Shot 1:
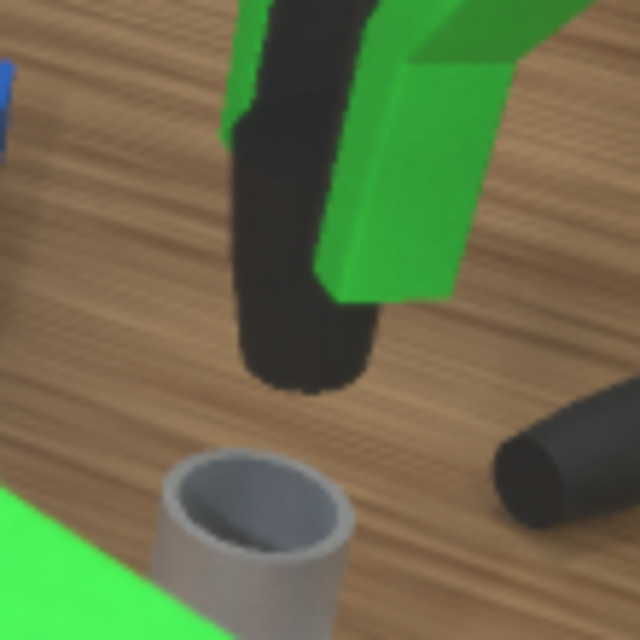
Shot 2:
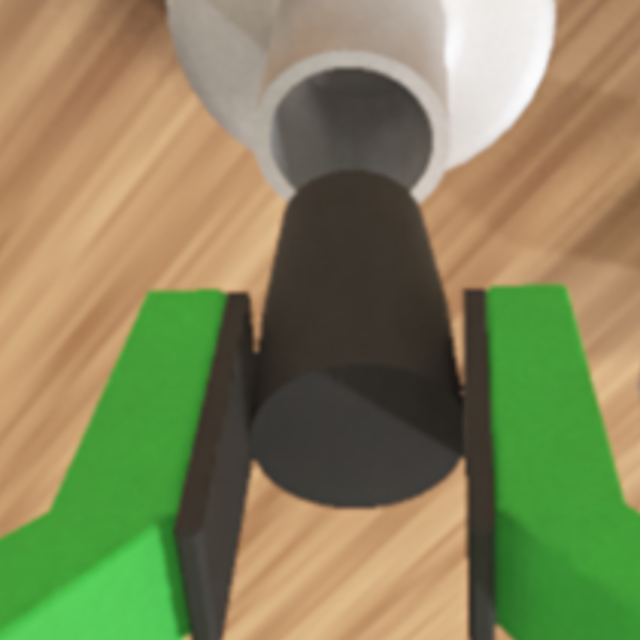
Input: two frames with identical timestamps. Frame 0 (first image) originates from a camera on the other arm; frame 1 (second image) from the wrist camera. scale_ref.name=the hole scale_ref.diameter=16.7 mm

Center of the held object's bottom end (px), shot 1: (304, 354)
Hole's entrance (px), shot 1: (258, 503)
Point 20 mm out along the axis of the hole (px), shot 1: (288, 340)
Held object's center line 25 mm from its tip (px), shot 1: (317, 145)
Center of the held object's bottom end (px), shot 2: (352, 226)
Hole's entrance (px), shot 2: (351, 141)
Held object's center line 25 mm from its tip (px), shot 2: (360, 433)
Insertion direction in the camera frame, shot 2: [-0.02, -0.58, 0.81]
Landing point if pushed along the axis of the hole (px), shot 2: (360, 127)
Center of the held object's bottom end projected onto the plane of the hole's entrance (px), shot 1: (275, 507)
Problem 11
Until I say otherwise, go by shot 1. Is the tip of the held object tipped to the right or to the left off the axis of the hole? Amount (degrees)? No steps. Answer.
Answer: Right, 6°
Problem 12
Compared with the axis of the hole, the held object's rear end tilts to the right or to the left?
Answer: Left
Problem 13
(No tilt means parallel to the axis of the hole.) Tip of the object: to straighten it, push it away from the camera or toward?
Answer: Toward
